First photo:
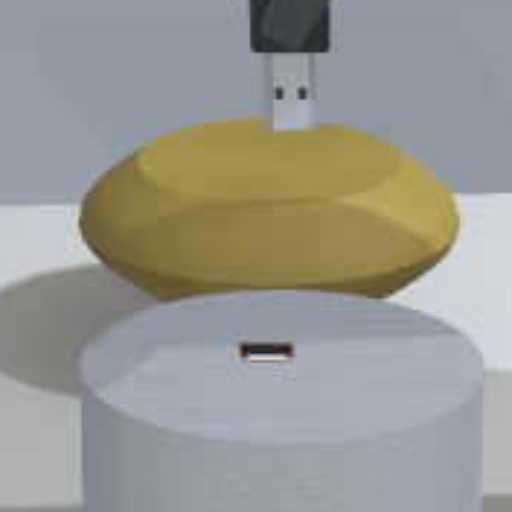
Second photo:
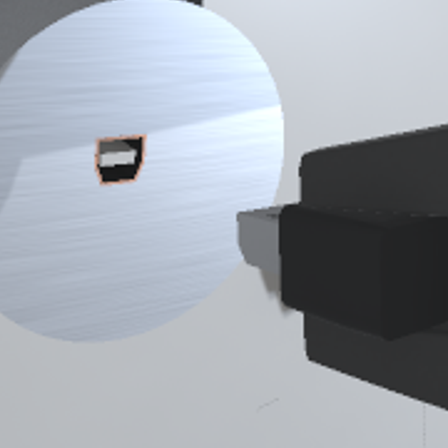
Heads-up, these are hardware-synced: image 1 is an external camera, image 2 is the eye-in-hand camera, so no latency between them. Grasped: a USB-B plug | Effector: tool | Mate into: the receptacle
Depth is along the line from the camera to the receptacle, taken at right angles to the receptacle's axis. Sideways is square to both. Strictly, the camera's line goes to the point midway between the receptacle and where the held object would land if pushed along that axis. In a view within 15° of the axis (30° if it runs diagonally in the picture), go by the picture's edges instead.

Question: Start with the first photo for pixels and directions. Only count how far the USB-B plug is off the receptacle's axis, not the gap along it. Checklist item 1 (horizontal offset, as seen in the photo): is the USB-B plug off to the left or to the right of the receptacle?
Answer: Right

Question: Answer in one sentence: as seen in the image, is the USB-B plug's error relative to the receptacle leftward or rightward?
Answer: Its error is rightward.

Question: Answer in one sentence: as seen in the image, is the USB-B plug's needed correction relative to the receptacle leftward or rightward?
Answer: Its needed correction is leftward.

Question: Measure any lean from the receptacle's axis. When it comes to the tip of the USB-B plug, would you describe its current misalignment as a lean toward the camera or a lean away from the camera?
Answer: Toward

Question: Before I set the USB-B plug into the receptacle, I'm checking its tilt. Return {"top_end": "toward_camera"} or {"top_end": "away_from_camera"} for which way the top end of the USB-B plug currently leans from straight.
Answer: {"top_end": "away_from_camera"}

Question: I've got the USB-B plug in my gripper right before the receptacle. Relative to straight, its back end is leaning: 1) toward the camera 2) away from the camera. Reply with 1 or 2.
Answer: 2

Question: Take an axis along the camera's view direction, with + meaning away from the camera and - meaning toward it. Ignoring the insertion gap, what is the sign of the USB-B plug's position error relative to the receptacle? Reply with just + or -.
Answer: +

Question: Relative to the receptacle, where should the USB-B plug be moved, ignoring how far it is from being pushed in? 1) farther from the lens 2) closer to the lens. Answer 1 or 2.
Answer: 2
